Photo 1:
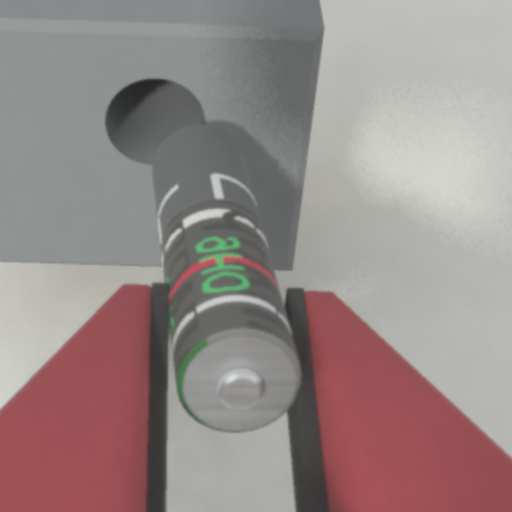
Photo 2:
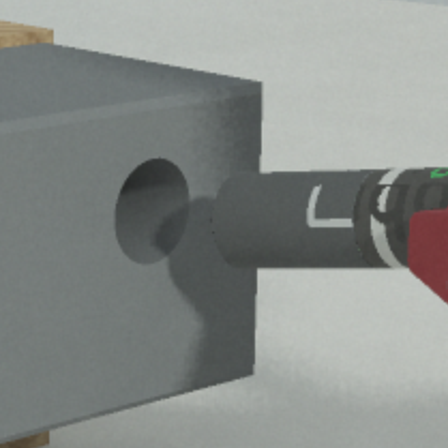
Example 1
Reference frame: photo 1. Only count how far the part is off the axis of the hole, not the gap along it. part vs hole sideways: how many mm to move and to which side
5.0 mm, left
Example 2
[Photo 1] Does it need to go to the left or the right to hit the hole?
left
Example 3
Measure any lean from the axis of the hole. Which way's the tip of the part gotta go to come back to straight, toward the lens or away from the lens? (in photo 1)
Toward
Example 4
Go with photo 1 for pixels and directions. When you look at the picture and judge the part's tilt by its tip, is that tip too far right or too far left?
The tip is too far left.
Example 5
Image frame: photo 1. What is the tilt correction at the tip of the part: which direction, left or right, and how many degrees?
Right, 4°
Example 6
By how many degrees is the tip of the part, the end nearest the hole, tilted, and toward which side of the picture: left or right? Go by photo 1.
4° to the left
